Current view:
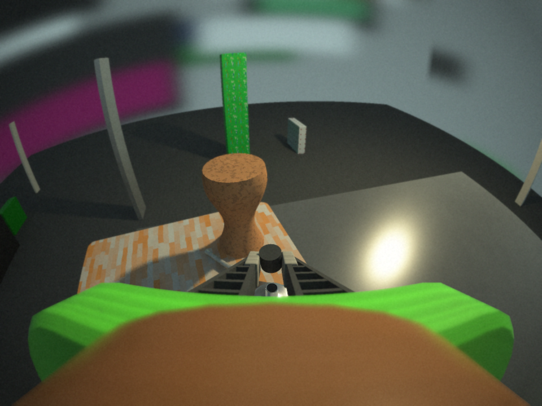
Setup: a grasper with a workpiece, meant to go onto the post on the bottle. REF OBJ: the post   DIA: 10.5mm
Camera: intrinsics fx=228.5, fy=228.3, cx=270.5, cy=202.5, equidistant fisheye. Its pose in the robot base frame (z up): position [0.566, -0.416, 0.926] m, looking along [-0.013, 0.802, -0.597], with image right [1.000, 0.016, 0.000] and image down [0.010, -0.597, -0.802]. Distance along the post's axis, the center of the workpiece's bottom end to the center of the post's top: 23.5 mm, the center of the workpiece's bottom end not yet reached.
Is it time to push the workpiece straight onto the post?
No. Tilt the workpiece's top 4.0° right, pivoting on its leading end. Shift the workpiece 5.3 mm towards the camera. Then guide it straight on.
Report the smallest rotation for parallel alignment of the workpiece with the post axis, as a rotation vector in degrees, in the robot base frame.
[2, 4, 0]
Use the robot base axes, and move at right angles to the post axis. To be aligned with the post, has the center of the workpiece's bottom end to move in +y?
no
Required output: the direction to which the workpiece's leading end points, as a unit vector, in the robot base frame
[0.07, -0.03, -1.00]
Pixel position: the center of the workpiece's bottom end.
[271, 265]
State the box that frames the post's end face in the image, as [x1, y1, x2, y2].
[265, 282, 278, 293]
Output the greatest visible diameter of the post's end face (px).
13 px
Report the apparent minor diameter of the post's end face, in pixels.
11 px
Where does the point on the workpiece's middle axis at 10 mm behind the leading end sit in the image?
[270, 256]
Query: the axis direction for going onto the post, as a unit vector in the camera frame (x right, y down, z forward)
[0.00, 0.80, 0.60]
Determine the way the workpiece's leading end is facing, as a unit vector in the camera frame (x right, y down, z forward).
[0.07, 0.82, 0.57]
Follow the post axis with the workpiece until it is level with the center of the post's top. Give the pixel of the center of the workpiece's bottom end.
[271, 282]
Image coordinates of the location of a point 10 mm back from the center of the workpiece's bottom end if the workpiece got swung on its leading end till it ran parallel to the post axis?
[271, 256]
